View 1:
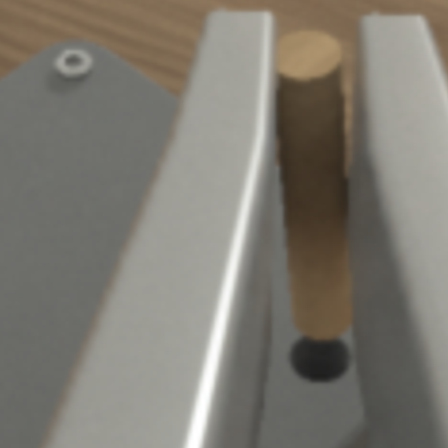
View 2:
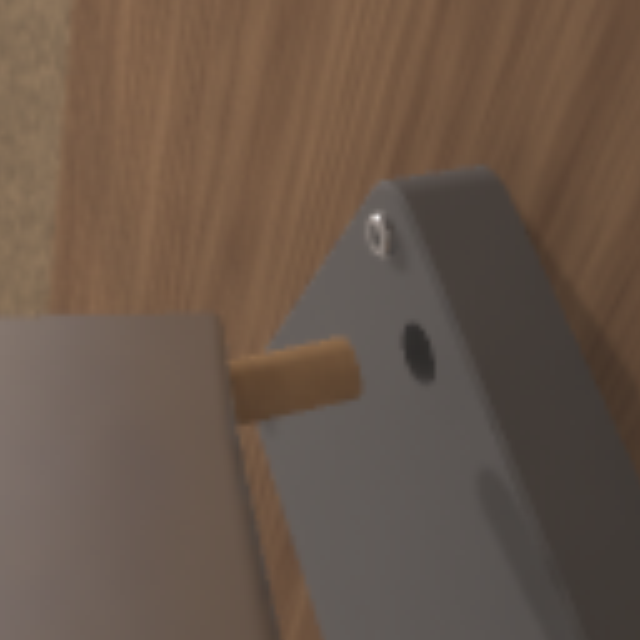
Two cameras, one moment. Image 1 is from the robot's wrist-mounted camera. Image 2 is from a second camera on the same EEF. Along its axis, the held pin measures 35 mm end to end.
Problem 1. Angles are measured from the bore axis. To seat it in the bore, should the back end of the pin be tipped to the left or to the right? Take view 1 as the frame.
right
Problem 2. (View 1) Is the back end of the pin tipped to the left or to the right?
left
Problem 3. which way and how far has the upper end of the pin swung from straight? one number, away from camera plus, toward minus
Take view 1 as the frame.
+4°
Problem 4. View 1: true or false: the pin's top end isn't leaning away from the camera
false
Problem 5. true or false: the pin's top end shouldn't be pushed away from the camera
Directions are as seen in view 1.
true
